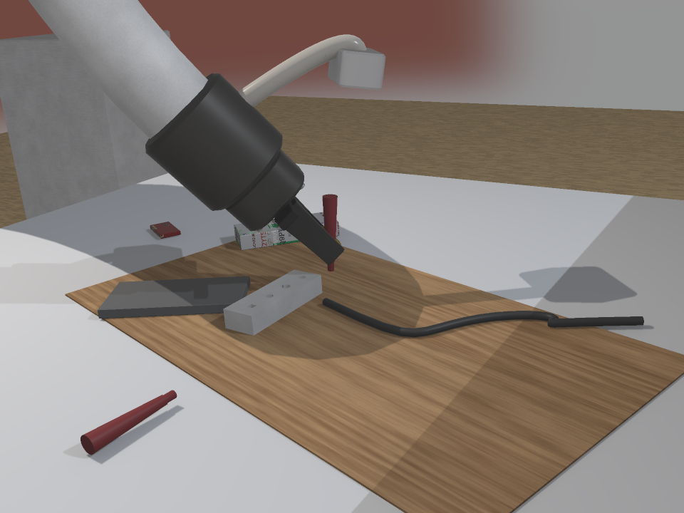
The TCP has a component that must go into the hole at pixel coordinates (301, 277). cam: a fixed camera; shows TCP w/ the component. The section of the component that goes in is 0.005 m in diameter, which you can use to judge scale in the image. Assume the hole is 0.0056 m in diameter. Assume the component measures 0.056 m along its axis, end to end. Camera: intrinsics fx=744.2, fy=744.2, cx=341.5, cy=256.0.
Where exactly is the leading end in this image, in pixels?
[330, 270]
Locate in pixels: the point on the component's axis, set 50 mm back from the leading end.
[330, 204]
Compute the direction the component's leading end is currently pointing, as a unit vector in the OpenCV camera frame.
[0.01, 0.94, 0.34]
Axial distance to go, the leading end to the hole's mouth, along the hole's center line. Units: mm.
0 mm
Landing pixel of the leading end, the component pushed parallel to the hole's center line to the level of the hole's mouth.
[330, 270]
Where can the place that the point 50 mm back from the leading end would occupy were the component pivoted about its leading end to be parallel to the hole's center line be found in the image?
[326, 204]
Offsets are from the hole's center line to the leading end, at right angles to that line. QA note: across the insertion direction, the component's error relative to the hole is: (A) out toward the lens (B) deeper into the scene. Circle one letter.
B
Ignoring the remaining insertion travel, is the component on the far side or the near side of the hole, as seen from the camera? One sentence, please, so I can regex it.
It is on the far side.
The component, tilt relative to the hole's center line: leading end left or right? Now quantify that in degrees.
left, 3°
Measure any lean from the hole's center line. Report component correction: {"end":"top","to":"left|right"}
{"end":"top","to":"left"}
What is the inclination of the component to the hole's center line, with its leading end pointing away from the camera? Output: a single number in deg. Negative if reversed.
0
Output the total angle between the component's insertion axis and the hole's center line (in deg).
3°
